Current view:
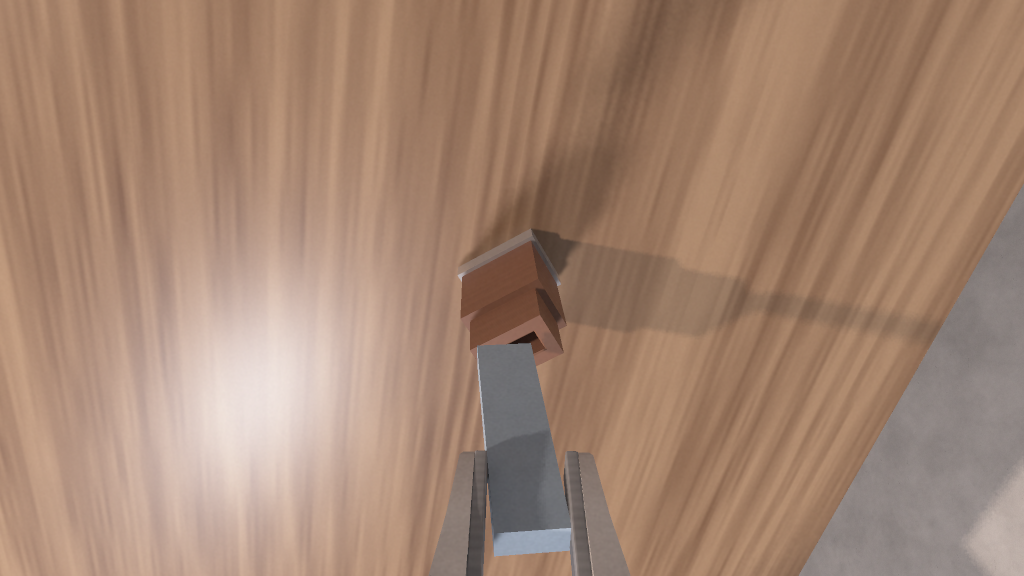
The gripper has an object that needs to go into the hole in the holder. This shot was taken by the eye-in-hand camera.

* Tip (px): [503, 354]
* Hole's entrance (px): [517, 351]
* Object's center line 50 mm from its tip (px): [529, 523]
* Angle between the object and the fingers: 6°
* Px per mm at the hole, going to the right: 3.9
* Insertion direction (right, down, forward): [-0.05, -0.47, 0.88]
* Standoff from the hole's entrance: 1.04 cm
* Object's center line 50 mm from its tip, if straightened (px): [515, 519]
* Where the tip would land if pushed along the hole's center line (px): [502, 331]

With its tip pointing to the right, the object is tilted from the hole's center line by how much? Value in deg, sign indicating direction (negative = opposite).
-3

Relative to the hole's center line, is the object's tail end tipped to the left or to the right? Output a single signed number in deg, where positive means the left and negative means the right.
-3

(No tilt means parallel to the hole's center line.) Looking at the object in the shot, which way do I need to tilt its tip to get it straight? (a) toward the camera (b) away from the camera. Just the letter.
b

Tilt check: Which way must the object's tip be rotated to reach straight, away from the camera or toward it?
The tip must be rotated 2° away from the camera.

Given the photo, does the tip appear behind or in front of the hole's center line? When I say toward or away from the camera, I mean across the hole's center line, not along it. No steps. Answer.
In front

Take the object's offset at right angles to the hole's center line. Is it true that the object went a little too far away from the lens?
No

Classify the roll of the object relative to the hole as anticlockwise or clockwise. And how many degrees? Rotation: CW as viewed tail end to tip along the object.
Clockwise, 30°
